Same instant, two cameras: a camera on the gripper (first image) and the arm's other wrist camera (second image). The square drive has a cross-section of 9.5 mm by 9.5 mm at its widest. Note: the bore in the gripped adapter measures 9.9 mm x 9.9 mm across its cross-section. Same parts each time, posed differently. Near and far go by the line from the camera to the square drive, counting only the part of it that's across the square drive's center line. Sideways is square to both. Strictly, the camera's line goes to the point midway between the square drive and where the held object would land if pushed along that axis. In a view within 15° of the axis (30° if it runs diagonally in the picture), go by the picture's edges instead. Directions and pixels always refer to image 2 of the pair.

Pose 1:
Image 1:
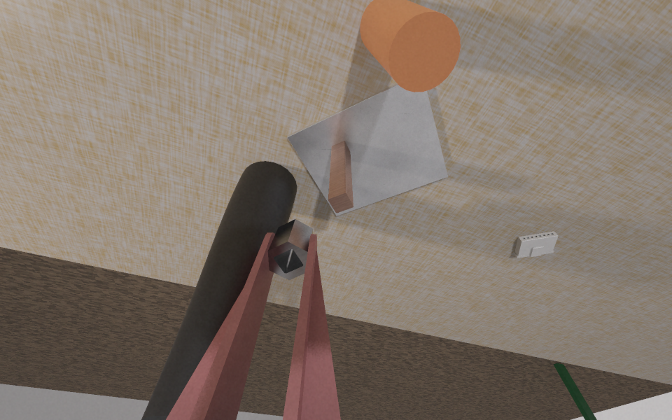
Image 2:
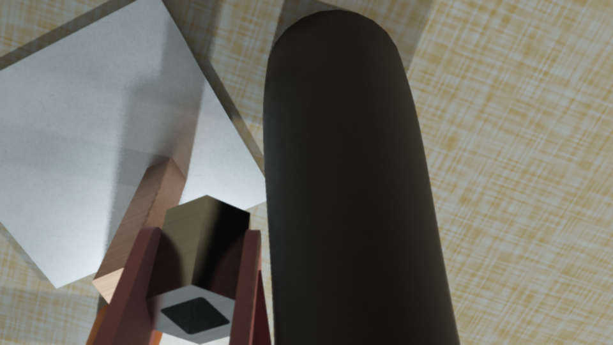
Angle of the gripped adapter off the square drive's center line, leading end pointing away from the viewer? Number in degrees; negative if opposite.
-15.2

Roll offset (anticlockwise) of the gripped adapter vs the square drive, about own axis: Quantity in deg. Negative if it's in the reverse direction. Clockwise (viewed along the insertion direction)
+2.1

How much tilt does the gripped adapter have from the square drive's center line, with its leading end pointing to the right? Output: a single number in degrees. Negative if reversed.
-4.9

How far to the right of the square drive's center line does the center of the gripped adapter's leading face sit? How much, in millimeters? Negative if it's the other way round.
+14.5
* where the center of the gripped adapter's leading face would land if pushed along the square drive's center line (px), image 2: x=212, y=218
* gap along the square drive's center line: 3.1 mm

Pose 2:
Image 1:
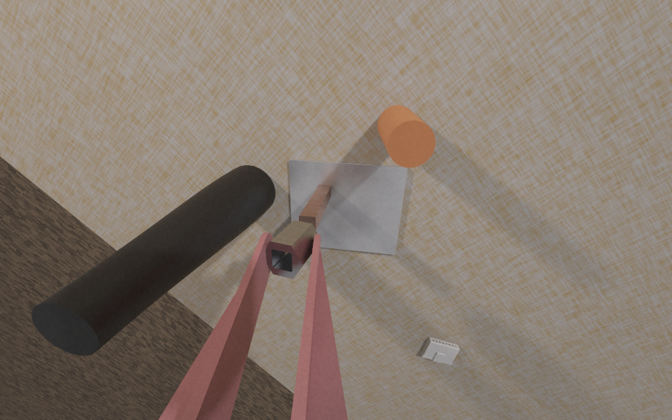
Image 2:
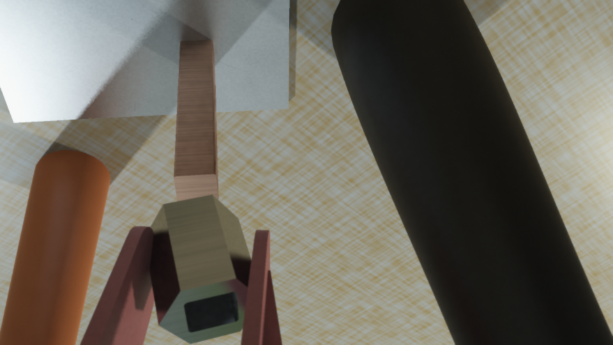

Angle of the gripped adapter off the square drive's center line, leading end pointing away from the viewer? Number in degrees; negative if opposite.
+1.5

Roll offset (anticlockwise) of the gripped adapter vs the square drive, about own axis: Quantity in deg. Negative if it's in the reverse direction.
0.0

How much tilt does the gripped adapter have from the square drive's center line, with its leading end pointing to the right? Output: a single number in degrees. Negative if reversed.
-10.3

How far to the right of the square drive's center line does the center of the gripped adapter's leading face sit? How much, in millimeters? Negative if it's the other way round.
-0.9
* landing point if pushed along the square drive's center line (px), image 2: x=192, y=186
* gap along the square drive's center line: 12.2 mm
